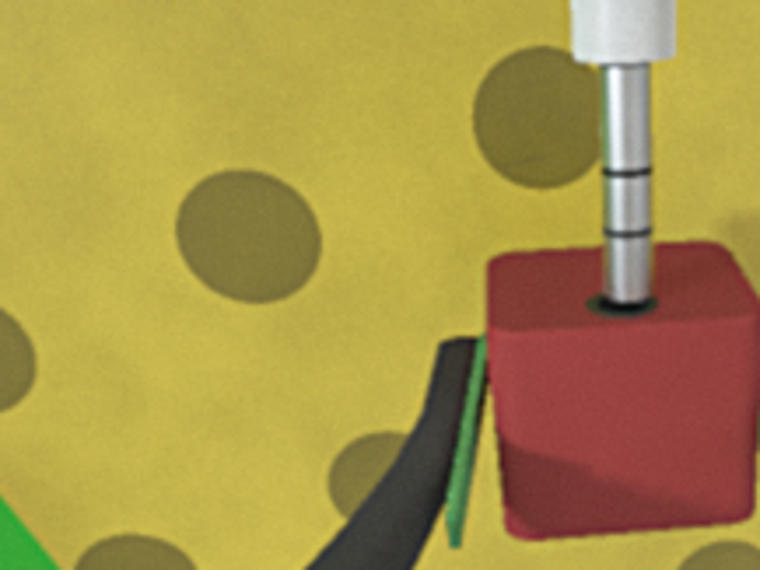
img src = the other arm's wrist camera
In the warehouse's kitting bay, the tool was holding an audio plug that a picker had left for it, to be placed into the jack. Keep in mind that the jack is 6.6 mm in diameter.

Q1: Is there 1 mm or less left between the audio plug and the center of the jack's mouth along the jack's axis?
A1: yes
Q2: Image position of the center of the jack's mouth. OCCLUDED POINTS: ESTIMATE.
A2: [622, 303]
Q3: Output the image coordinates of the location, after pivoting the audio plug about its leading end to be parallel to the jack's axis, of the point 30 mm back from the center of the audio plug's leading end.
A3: [625, 57]
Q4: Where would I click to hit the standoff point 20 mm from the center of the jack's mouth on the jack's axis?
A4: [619, 149]
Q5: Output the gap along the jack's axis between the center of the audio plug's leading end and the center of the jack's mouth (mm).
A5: 0.2 mm
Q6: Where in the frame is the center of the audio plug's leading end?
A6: [629, 298]
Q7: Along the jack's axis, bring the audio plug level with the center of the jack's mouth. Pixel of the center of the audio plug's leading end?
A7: [629, 300]
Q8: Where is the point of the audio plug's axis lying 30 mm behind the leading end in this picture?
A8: [624, 56]
